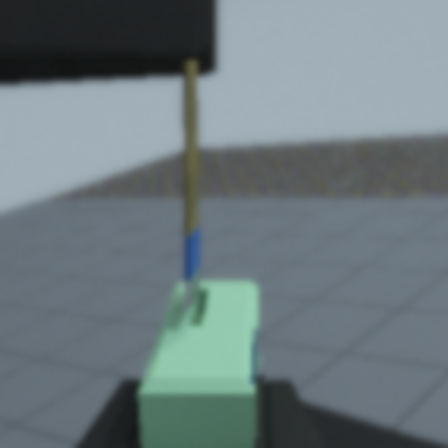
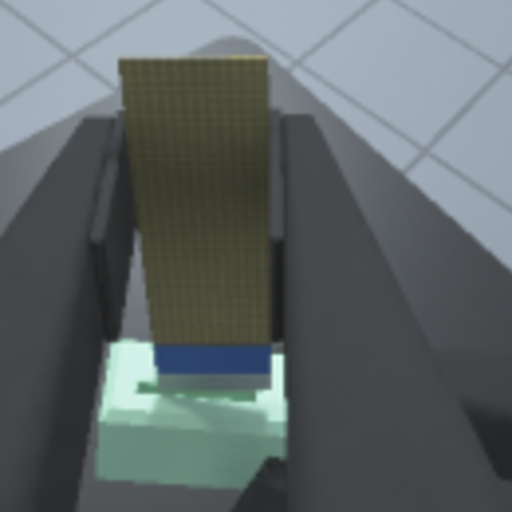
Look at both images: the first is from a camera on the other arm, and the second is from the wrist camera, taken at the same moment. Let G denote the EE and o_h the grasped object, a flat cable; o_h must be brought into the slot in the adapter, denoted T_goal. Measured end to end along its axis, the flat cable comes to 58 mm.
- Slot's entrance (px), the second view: (196, 391)
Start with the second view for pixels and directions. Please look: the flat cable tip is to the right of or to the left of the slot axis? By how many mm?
Right, 2.5 mm
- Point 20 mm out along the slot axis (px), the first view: (194, 174)
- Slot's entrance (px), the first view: (199, 305)
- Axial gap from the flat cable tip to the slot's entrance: 2.0 mm
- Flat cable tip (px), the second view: (214, 388)
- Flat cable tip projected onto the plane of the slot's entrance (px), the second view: (213, 396)
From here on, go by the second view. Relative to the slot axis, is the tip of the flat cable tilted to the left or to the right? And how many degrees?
Right, 8 deg
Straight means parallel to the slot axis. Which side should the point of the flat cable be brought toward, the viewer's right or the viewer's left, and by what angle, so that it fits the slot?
The viewer's left, 8°
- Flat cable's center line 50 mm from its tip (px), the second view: (196, 114)
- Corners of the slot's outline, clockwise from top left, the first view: (198, 287), (209, 287), (200, 325), (188, 325)
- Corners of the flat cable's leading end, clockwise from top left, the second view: (158, 386), (271, 385), (271, 390), (157, 391)
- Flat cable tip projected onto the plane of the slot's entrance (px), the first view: (193, 310)
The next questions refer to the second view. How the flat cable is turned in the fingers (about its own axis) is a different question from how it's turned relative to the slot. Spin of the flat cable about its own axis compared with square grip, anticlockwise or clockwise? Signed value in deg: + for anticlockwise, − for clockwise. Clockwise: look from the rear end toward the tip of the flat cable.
0
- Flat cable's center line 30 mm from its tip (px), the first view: (190, 88)
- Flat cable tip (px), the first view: (193, 298)
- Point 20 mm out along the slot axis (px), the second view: (211, 300)
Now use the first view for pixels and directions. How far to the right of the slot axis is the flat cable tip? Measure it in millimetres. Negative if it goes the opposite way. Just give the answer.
-0.9
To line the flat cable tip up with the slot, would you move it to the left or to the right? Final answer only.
Right
